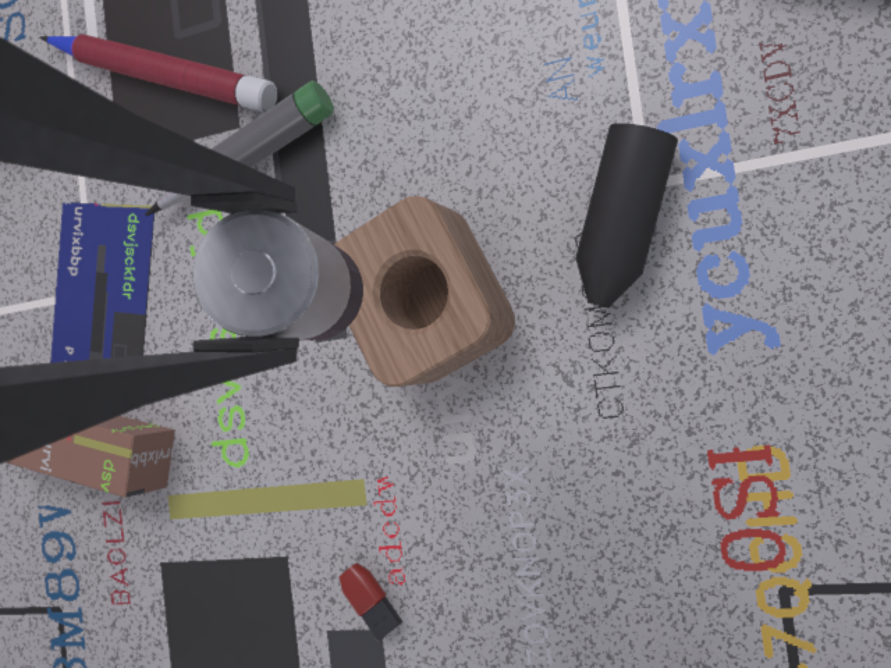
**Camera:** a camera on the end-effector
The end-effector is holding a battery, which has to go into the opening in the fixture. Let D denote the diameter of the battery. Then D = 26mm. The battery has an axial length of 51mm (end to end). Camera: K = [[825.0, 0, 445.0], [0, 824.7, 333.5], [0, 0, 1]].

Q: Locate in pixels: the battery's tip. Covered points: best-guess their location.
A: (314, 291)
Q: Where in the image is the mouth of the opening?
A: (411, 292)
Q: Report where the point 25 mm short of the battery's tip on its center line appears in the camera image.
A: (288, 283)
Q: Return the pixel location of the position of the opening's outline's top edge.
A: (416, 255)
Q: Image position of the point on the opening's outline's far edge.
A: (378, 287)
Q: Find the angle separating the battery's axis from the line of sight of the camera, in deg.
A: 14°
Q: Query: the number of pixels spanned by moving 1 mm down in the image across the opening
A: 2.8
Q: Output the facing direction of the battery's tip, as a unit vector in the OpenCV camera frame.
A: [0.08, 0.02, 1.00]
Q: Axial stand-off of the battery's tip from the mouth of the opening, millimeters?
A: 83.6 mm
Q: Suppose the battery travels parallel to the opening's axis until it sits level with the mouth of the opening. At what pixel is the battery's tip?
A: (431, 305)
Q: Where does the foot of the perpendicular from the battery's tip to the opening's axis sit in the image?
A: (289, 273)
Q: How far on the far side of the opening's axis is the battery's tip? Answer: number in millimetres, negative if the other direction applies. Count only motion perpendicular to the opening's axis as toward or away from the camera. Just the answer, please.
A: -8.3
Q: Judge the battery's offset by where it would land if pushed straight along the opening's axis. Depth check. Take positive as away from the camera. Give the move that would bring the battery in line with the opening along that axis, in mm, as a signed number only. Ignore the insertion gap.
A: +8.3
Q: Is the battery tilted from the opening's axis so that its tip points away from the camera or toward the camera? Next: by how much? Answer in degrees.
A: Away, 15°
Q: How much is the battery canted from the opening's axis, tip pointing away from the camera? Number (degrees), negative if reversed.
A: 15
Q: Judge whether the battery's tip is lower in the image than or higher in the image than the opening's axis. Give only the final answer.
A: Lower
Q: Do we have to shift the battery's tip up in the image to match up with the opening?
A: Yes
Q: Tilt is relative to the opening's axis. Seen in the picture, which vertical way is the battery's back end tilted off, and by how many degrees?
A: Up, 3°
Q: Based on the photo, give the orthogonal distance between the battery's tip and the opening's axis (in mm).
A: 9.0 mm
